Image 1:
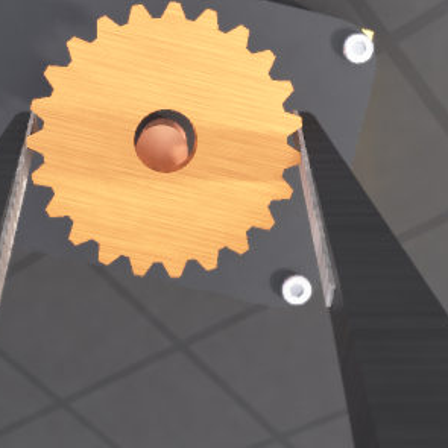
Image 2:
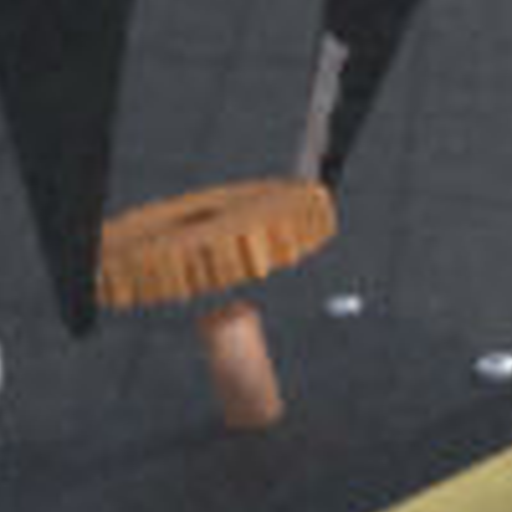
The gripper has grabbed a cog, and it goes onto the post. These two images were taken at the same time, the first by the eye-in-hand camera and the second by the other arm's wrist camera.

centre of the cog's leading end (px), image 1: (164, 137)
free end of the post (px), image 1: (161, 151)
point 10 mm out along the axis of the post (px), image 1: (160, 157)
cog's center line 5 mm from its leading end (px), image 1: (165, 140)
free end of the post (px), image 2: (225, 315)
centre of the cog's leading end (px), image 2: (201, 258)
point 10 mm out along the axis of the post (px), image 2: (210, 263)
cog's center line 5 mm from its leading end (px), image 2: (194, 231)
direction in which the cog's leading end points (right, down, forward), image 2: [0.22, 0.92, 0.32]
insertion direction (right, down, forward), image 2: [0.24, 0.90, 0.36]
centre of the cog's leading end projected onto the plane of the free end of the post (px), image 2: (216, 312)
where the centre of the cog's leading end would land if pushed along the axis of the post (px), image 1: (165, 133)
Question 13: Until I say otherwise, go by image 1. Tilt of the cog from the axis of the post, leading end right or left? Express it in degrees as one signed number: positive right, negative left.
-2
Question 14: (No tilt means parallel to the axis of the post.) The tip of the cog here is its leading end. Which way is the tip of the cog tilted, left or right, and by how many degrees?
Left, 2 degrees
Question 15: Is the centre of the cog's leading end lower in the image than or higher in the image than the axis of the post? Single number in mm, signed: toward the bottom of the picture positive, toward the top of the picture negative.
-4
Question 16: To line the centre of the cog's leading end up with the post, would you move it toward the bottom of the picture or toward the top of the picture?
down
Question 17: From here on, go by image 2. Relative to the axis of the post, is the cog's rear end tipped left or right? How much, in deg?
right, 1°
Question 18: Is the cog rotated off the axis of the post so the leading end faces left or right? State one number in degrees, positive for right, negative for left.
-1
